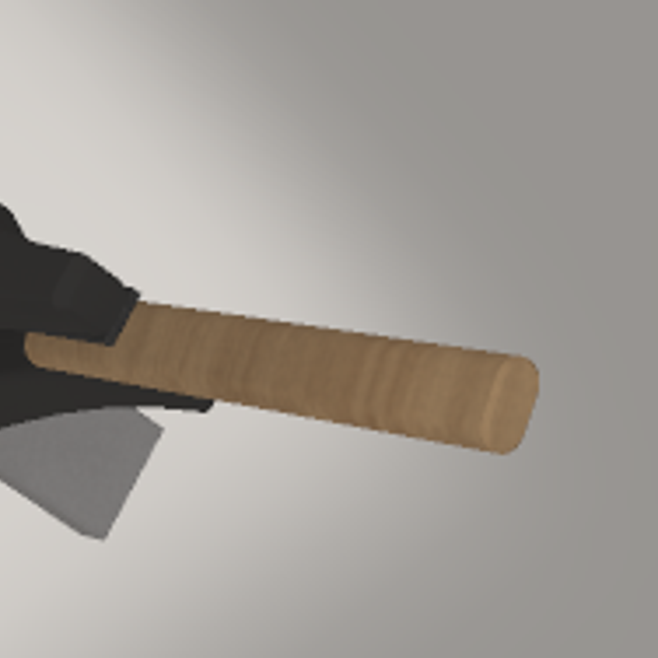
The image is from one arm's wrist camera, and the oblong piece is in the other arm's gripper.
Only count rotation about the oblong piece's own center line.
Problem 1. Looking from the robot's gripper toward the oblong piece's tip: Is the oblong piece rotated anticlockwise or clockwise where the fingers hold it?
Clockwise
